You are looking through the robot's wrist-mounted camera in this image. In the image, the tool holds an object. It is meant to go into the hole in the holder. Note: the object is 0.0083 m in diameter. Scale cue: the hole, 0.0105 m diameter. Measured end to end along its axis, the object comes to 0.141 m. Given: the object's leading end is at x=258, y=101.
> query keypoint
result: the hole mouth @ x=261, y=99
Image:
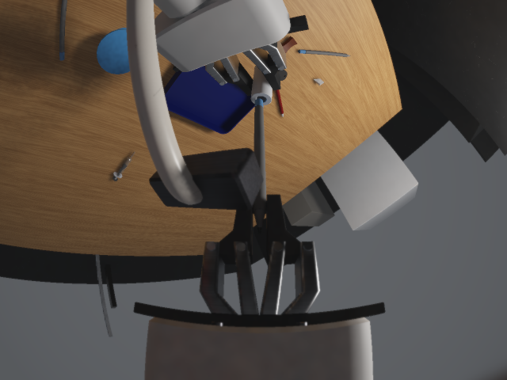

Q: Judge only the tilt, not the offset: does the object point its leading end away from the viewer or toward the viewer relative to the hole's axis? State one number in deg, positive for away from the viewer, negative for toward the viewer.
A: 22
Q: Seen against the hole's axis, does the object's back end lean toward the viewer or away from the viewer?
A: toward
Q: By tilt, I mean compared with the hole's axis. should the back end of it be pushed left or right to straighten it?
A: left
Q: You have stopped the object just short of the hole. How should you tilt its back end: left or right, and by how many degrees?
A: Left, 3°
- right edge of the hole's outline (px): x=266, y=100
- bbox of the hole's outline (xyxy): [256, 96, 266, 102]
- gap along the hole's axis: 1.3 mm
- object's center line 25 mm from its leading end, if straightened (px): x=257, y=121
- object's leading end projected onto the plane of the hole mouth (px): x=258, y=100
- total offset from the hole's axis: 2.8 mm
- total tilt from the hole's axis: 22 degrees
